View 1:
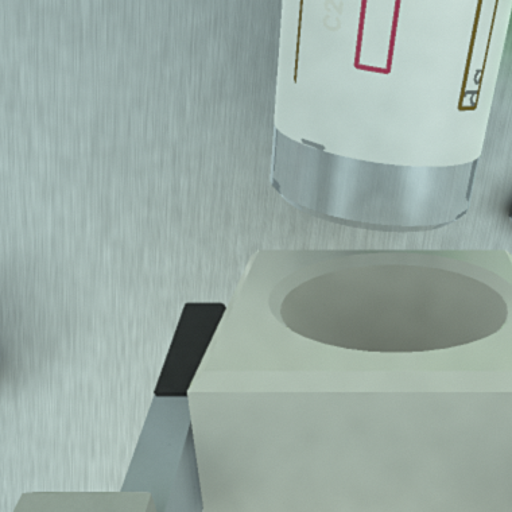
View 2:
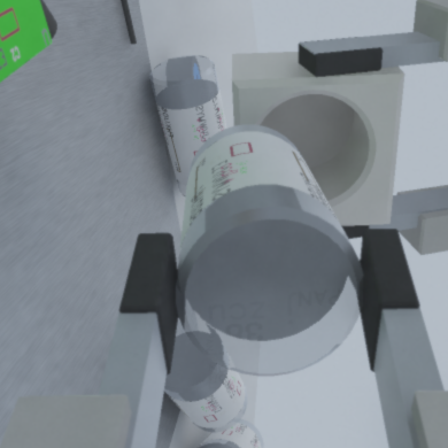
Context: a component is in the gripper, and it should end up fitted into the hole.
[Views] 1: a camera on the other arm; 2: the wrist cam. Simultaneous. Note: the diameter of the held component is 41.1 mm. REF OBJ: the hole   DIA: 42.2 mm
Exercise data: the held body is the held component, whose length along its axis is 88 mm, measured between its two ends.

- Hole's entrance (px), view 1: (393, 294)
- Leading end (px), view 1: (369, 198)
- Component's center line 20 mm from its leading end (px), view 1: (383, 99)
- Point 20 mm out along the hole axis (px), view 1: (394, 188)
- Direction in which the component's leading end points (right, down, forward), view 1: [-0.14, 0.86, 0.48]
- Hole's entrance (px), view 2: (311, 154)
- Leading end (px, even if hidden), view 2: (247, 182)
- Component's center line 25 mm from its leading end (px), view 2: (252, 206)
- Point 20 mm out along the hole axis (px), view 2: (318, 177)
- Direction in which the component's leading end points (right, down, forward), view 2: [-0.07, -0.39, 0.92]
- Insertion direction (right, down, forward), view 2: [-0.03, -0.52, 0.85]
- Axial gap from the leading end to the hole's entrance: 11.9 mm
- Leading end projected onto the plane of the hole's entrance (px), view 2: (247, 169)
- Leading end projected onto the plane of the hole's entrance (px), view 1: (369, 252)

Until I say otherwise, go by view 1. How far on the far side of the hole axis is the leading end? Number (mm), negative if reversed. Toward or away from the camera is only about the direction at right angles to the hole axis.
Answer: 23.2

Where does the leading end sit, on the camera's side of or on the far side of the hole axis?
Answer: Far side

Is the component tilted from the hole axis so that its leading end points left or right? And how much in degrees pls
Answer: 8° left

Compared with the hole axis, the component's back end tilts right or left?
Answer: Right

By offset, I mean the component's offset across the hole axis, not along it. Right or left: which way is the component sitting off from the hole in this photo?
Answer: left

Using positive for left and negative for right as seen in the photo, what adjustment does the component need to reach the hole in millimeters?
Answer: -4.8 mm

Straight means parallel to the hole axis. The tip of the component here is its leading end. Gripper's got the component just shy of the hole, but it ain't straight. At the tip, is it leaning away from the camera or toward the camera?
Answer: Away

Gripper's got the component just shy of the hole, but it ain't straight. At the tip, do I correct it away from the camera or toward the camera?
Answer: Toward

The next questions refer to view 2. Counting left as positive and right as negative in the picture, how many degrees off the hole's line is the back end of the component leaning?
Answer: -4°

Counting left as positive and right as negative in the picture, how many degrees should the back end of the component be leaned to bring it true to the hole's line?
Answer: 4°

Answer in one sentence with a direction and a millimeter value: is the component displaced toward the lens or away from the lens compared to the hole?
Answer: It is displaced 1.6 mm away from the lens.
